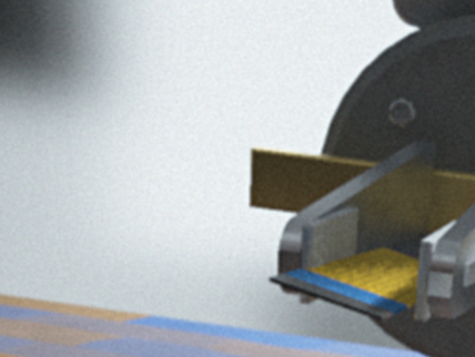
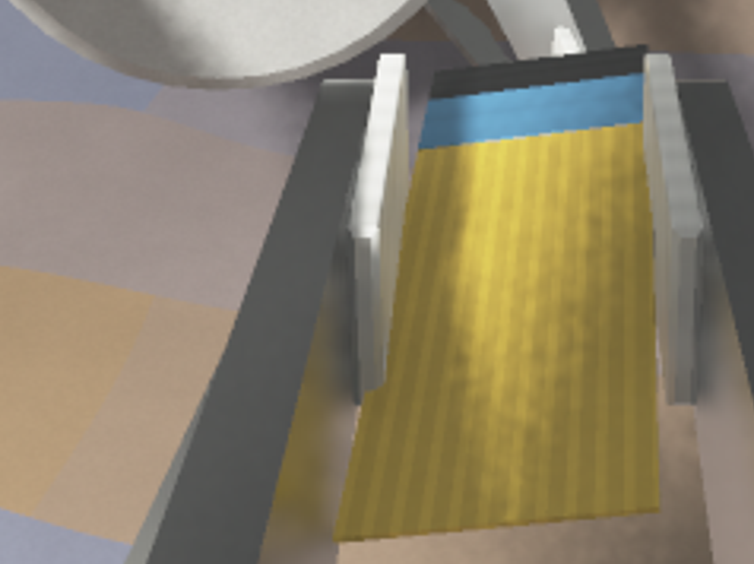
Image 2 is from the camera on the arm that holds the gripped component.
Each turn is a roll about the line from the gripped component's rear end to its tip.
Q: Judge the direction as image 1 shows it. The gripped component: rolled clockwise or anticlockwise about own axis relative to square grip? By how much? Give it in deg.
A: 10 degrees clockwise
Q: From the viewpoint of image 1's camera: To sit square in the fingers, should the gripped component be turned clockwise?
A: No
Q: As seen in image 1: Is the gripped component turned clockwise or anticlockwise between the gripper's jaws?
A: Clockwise
